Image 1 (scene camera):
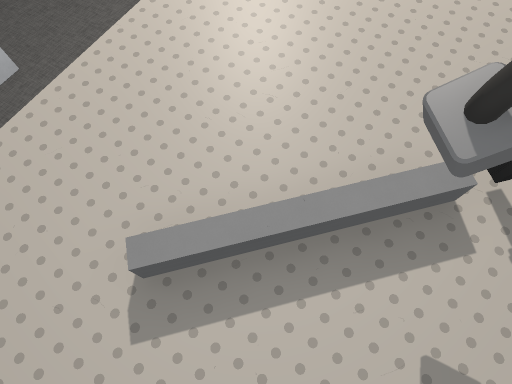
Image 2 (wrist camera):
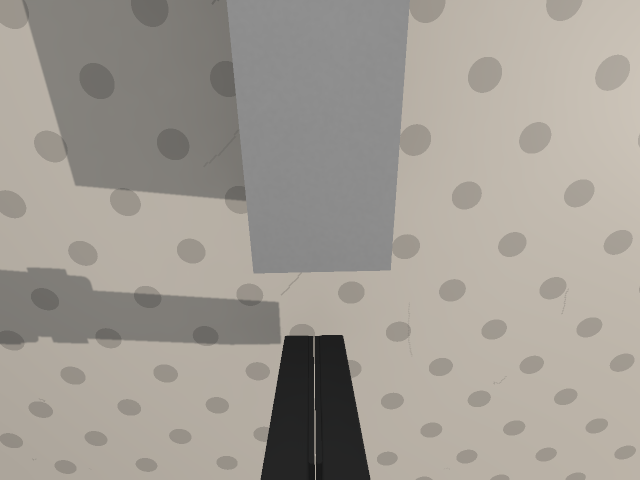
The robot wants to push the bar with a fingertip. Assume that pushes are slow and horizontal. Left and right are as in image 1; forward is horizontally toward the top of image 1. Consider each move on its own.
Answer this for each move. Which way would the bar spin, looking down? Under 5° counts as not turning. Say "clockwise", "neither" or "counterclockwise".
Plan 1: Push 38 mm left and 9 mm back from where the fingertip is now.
neither
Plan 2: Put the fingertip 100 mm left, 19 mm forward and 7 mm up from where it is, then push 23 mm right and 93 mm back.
clockwise
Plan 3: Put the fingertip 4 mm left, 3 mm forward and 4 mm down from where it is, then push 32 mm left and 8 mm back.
neither
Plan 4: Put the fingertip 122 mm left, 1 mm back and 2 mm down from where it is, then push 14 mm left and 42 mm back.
clockwise
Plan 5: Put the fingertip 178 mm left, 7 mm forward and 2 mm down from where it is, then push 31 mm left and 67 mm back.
counterclockwise
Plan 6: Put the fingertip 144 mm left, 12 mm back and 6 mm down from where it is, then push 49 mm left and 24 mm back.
neither
